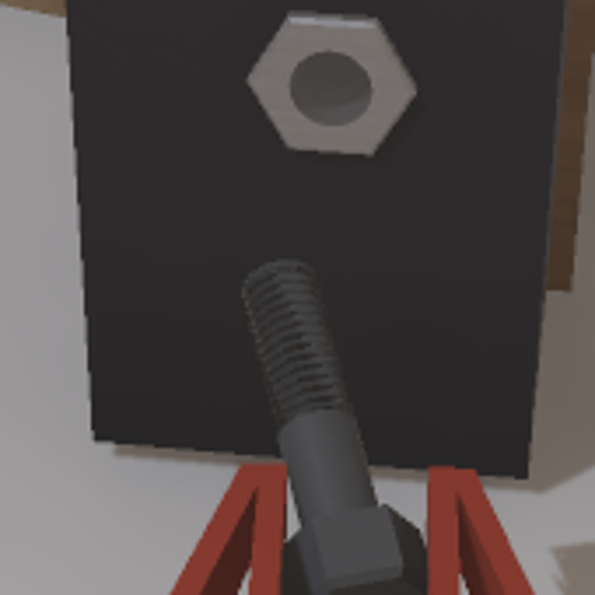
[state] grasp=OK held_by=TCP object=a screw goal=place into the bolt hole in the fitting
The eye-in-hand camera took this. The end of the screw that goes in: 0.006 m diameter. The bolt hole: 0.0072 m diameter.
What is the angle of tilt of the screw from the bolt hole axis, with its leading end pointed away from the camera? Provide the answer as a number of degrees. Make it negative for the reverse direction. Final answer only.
-18
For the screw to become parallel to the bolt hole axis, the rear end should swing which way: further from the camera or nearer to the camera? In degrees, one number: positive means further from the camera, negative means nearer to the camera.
-18
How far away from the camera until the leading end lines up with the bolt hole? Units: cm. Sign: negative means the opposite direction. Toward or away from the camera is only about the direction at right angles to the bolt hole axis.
-0.1
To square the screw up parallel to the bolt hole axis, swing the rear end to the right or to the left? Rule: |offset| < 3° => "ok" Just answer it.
Left
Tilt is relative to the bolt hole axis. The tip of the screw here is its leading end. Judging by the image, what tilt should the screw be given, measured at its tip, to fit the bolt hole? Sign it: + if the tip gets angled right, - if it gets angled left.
24°
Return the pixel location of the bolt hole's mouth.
(330, 89)
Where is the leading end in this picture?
(278, 282)
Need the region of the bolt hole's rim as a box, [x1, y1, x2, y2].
[289, 51, 371, 126]
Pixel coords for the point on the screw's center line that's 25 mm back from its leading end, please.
(352, 565)
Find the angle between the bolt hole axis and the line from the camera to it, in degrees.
29°
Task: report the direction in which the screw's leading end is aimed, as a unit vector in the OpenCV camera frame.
[-0.22, -0.83, 0.51]
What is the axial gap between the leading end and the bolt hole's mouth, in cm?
3.0 cm
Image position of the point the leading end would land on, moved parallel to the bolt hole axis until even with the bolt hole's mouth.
(330, 94)
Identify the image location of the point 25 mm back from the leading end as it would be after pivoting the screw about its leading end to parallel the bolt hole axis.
(223, 481)
